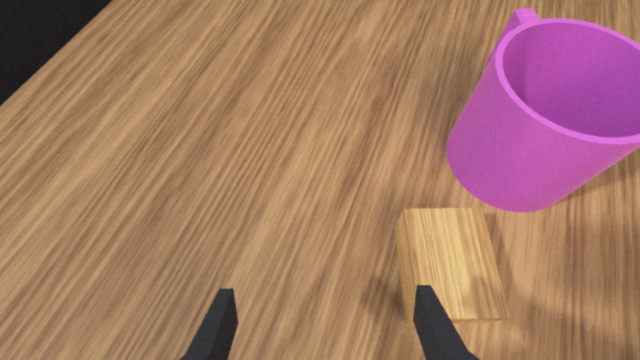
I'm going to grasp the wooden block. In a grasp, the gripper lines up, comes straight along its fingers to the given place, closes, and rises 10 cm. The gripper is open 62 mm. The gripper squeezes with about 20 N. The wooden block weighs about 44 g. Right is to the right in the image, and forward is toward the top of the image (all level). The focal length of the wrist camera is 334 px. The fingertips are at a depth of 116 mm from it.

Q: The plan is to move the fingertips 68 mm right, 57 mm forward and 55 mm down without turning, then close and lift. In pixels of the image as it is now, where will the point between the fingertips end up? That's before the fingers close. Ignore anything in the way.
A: [445, 212]

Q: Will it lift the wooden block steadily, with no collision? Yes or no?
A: Yes

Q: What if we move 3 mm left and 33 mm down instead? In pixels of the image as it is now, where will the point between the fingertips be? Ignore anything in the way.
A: [317, 315]

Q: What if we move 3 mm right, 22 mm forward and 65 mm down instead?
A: [331, 277]

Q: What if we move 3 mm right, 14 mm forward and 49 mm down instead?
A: [330, 288]
